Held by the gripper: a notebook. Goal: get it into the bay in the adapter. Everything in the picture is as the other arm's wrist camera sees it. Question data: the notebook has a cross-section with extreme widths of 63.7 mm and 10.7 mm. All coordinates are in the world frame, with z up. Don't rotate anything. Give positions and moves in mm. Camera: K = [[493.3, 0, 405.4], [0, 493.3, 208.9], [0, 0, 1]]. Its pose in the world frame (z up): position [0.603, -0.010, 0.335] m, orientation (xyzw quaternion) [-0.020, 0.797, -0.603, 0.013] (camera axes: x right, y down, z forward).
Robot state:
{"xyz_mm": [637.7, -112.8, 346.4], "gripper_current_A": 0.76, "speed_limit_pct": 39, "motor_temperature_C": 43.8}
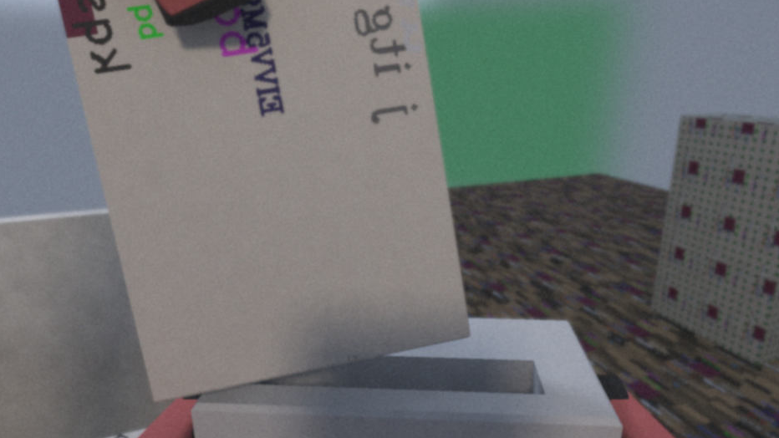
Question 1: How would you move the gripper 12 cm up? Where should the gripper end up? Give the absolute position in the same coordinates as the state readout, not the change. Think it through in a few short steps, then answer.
Now at [637.7, -112.8, 346.4]
Move by [0.0, 0.0, 120.0]
x: 637.7 + 0.0 = 637.7
y: -112.8 + 0.0 = -112.8
z: 346.4 + 120.0 = 466.4
Final answer: [637.7, -112.8, 466.4]
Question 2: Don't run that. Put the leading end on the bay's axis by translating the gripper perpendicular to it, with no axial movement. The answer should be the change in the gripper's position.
[-15.0, -5.0, 0.1]
